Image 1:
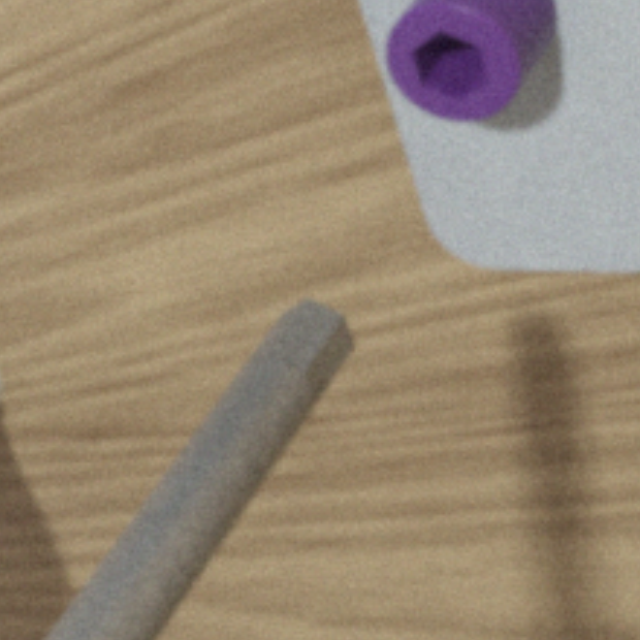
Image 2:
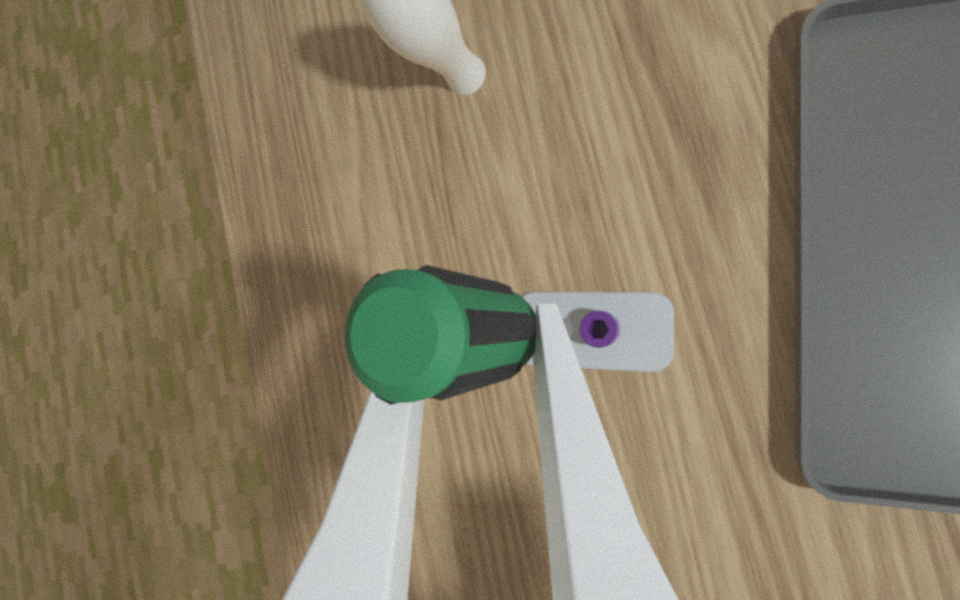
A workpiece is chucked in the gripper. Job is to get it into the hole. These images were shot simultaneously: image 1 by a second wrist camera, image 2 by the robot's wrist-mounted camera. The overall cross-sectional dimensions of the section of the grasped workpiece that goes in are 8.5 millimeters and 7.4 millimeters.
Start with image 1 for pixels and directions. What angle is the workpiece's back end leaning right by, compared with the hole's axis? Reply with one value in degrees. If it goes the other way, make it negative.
0
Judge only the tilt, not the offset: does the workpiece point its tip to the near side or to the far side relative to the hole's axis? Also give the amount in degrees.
0°
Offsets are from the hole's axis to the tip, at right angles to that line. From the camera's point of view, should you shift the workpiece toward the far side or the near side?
The near side
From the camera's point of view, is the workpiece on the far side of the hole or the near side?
The far side
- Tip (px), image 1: (321, 325)
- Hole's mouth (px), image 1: (449, 66)
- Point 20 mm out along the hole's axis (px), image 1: (374, 172)
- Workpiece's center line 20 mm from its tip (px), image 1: (232, 453)
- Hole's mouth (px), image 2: (598, 329)
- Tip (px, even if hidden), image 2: (563, 329)
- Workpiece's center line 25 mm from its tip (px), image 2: (547, 329)
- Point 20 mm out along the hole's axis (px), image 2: (590, 330)
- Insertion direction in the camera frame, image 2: [0.33, 0.03, 0.94]
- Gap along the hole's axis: 37 mm
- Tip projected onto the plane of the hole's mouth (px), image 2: (580, 327)
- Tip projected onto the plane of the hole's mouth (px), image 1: (462, 121)
